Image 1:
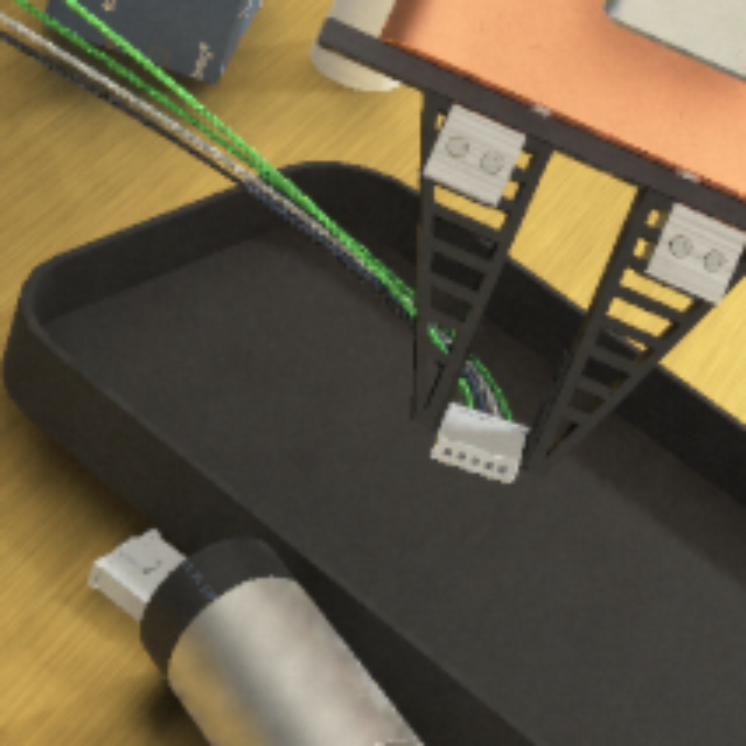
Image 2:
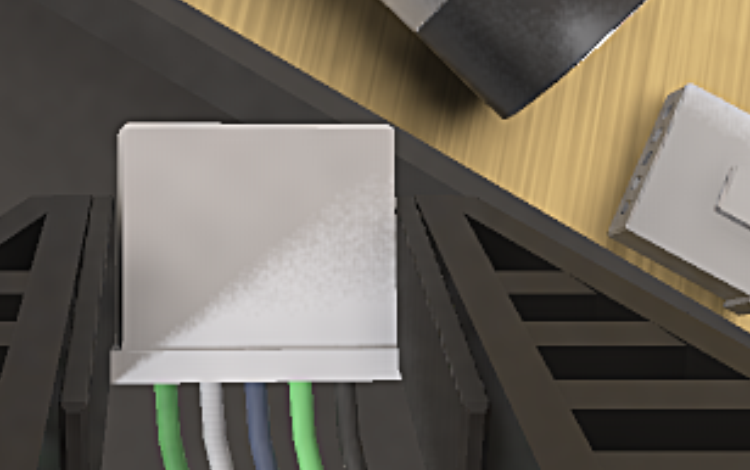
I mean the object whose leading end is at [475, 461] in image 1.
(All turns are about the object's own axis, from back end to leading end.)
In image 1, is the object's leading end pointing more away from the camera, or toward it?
toward
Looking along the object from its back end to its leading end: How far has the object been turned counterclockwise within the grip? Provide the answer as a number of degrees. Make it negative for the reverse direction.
-6
